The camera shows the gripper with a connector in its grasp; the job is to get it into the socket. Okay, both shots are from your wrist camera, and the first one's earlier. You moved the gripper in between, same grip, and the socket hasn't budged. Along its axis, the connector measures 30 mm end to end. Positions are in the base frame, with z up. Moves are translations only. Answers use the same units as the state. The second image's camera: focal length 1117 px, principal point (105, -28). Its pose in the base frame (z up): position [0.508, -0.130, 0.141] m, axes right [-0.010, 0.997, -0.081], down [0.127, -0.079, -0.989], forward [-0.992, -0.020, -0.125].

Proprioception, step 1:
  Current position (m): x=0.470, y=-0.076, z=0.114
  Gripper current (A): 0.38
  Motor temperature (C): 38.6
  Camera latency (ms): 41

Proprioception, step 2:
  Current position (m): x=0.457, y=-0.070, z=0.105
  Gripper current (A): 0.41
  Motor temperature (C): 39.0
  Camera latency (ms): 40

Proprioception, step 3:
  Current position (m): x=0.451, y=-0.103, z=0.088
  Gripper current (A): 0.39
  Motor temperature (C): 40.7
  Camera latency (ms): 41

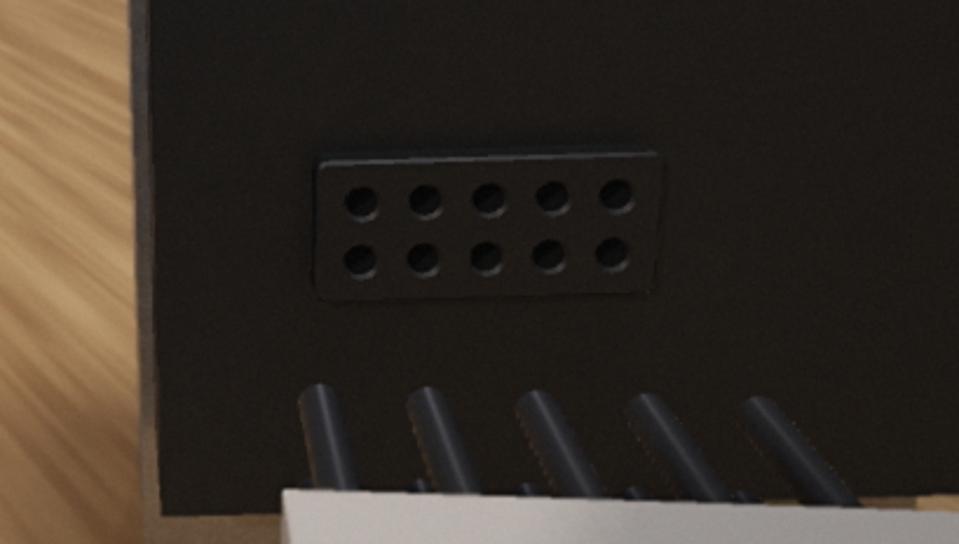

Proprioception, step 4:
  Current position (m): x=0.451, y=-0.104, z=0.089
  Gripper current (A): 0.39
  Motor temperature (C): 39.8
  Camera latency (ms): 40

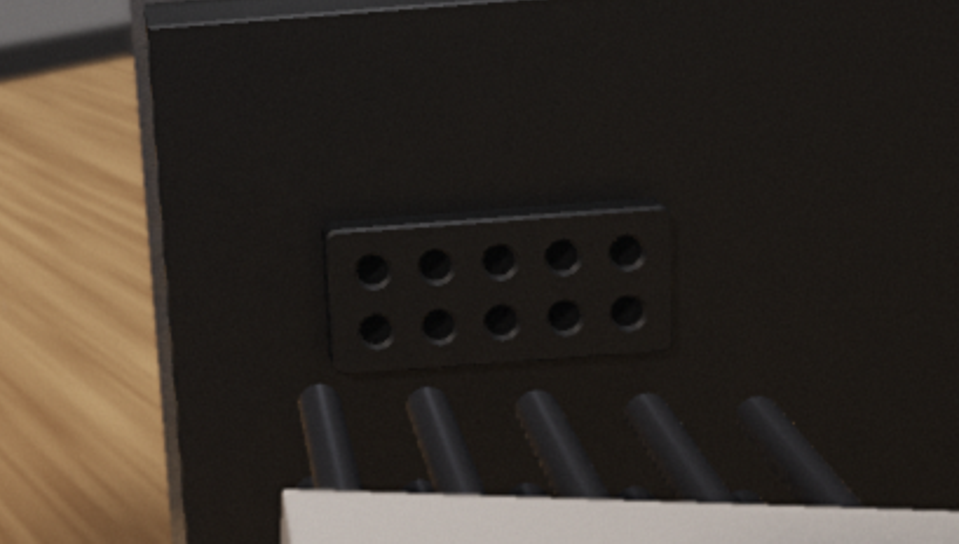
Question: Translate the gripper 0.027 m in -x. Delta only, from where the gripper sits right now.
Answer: x=-0.027, y=0.000, z=0.000

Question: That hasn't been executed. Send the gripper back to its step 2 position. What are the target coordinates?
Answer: x=0.457, y=-0.070, z=0.105
